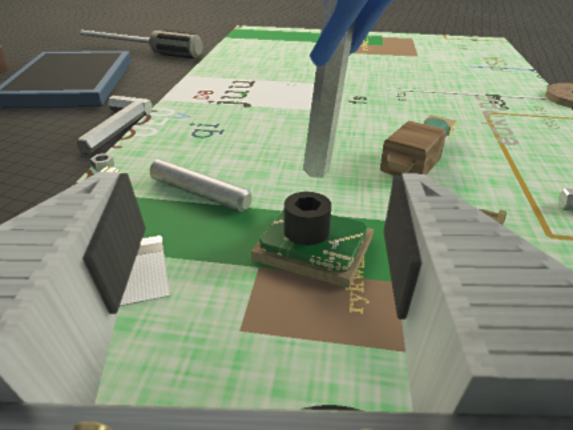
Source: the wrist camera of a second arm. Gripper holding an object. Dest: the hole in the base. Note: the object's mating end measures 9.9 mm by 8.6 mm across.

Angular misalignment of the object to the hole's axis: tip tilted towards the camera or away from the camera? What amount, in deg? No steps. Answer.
2° away
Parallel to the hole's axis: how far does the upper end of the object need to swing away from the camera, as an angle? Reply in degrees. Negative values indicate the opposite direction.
2
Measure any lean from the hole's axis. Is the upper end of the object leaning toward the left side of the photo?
No
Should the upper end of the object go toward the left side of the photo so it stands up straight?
Yes
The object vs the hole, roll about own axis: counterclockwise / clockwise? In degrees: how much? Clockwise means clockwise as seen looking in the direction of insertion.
7° clockwise
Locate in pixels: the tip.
(315, 172)
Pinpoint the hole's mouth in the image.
(307, 203)
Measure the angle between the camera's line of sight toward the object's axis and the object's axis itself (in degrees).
59
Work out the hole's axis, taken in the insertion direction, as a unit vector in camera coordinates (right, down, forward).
[-0.01, 0.84, 0.55]
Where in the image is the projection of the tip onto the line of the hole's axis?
(309, 174)
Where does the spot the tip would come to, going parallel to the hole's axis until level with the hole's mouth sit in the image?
(314, 201)
